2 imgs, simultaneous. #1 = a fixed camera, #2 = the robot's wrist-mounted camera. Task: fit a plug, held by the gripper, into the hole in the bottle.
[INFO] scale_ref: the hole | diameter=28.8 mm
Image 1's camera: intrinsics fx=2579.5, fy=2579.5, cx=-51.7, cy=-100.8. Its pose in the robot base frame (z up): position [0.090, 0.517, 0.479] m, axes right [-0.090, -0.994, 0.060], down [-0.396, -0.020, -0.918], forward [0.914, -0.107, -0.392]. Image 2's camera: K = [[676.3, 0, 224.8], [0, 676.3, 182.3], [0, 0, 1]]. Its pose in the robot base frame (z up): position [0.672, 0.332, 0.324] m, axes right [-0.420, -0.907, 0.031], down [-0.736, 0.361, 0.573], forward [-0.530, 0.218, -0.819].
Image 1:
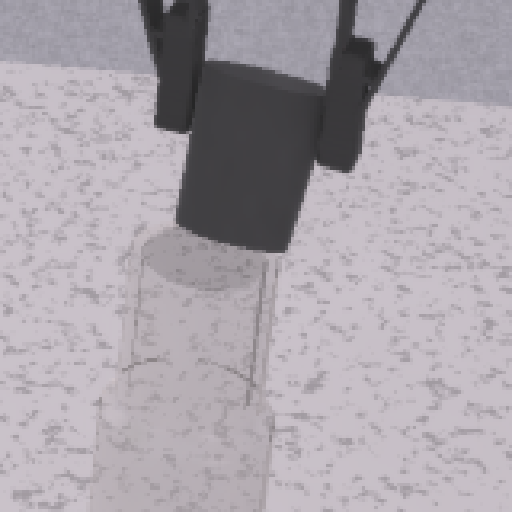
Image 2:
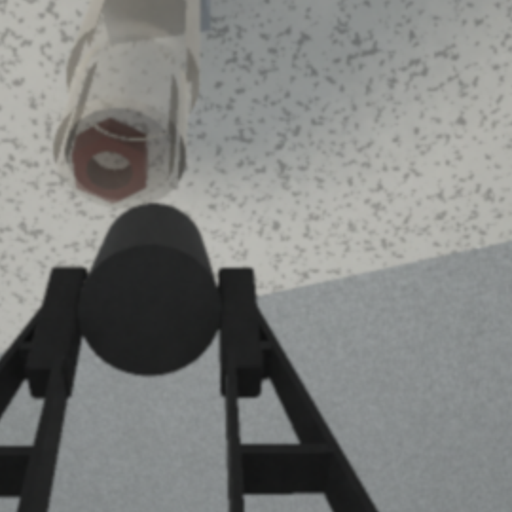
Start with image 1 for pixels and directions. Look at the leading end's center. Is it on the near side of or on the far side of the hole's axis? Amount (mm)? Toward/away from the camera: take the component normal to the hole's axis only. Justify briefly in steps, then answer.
Image 1: leading end at [231, 234], hole at [204, 257]
Image 2: leading end at [153, 250], hole at [120, 156]
Let g be the gap along the axis, d the offset away from image 1's camera, and s the offset to the right in image 1
s ≈ 5.3 mm
In image 1 it looks 5.7 mm out along the axis: 0.86 g + 0.51 d = 5.7
In image 2 it looks 22.4 mm out along the axis: 0.55 g - 0.76 d - 0.34 s = 22.4
Solving: g = 17.9 mm, d = -18.9 mm
Answer: Near side, 18.9 mm
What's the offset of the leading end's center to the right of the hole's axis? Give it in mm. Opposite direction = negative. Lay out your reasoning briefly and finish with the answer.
Leading end at [231, 234], hole at [204, 257]
Gap along the axis ≈ 17.8 mm
Pushed straight in, it lands at [223, 303]
Its miss has a component of 23.5 px right
Scale that way ≈ 4.44 px/mm
Offset = 23.5 / 4.44 = 5.3 mm
Answer: 5.3
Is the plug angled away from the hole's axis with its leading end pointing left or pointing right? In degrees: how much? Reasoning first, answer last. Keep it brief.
Leading end at [231, 234]
30 mm back along its center line: [262, 103]
If it were straight, that would be at [245, 114]
The difference has a component of 16.3 px right
At about 4.63 px/mm, that's 16.3 / 4.63 = 3.5 mm
Its back end leans asin(3.5 / 30) = 7° that way, so its leading end points left
Answer: Left, 7 degrees
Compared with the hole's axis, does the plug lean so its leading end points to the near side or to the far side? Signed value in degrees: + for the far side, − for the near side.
-19
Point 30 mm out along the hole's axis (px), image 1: [217, 142]
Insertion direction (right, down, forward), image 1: [-0.06, 0.92, 0.39]
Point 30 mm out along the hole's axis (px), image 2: [107, 227]
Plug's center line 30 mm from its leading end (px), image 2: [151, 300]
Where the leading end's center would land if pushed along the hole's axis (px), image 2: [157, 209]
